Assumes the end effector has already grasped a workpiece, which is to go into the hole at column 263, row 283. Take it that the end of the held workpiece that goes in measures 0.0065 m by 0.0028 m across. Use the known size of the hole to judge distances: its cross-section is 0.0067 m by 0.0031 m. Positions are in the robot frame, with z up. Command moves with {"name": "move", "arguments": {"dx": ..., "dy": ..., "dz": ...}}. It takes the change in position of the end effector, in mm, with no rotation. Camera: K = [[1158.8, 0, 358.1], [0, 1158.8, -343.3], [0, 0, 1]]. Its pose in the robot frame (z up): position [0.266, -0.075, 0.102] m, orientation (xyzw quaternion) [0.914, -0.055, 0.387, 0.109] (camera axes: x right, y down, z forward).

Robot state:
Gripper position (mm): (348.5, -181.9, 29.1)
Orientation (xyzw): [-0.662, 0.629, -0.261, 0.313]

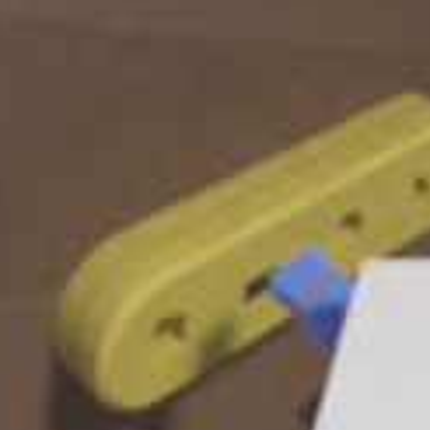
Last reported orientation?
[-0.662, 0.629, -0.261, 0.313]

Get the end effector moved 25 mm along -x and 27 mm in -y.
{"name": "move", "arguments": {"dx": -25.0, "dy": -27.0, "dz": 0.0}}

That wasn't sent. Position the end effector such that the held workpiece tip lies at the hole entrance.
{"name": "move", "arguments": {"dx": 5.6, "dy": -13.1, "dz": -11.8}}
